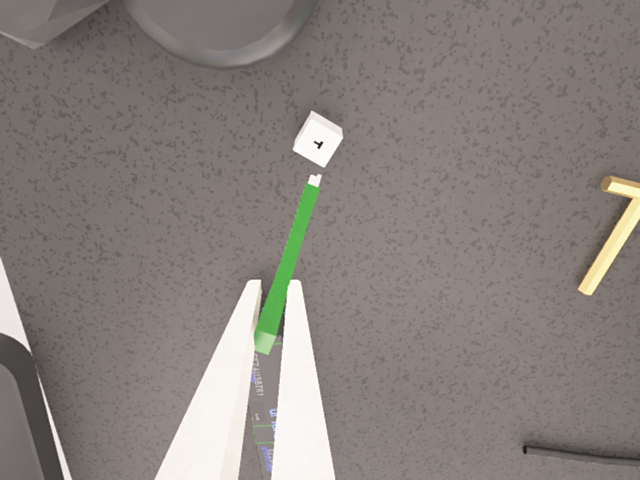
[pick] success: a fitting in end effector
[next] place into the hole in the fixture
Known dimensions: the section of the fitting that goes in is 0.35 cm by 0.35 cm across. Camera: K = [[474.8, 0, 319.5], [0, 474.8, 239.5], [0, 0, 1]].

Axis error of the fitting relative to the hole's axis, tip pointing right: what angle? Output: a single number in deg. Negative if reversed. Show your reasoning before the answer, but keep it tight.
Tip at (315, 177)
50 mm back along its center line: (285, 269)
If it were straight, that would be at (312, 247)
The difference has a component of 26.4 px left
At about 3.8 px/mm, that's 26.4 / 3.8 = 6.9 mm
Its back end leans asin(6.9 / 50) = 8° that way, so its tip points right
Final answer: +8

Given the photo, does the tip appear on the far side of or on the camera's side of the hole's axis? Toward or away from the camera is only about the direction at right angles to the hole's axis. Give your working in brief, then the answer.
Tip at (315, 177), hole at (317, 143)
Gap along the axis ≈ 30.8 mm
Pushed straight in, it lands at (316, 150)
Its miss has a component of 6.8 px away from the camera
Scale that way ≈ 2.39 px/mm
Offset = 6.8 / 2.39 = 2.8 mm
Final answer: far side

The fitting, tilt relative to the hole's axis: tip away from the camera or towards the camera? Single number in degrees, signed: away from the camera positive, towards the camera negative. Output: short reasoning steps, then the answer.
Tip at (315, 177)
50 mm back along its center line: (285, 269)
If it were straight, that would be at (312, 247)
The difference has a component of 25.8 px away from the camera
At about 3.27 px/mm, that's 25.8 / 3.27 = 7.9 mm
Its back end leans asin(7.9 / 50) = 9° that way, so its tip points towards the camera
Final answer: -9
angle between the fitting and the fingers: 13°
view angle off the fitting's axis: 31°
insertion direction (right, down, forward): [0.01, -0.47, 0.88]
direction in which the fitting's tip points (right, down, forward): [0.15, -0.60, 0.79]
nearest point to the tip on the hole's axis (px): (316, 169)
